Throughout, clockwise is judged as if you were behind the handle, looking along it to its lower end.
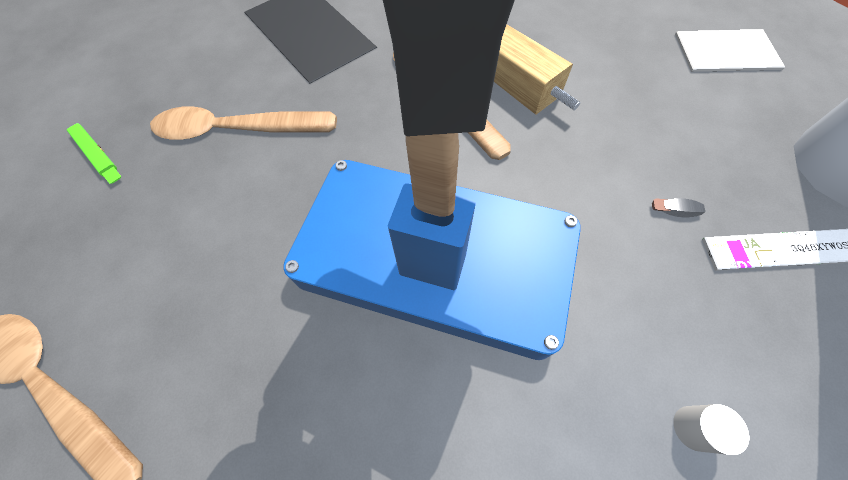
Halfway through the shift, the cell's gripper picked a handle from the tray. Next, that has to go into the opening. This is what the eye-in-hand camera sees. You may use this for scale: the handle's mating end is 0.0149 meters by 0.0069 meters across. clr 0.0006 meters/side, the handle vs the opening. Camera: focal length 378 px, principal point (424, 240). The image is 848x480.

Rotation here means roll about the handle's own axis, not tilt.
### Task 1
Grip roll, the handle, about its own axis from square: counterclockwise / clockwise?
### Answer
Clockwise
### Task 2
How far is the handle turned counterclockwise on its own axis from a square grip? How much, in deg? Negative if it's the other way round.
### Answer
-21
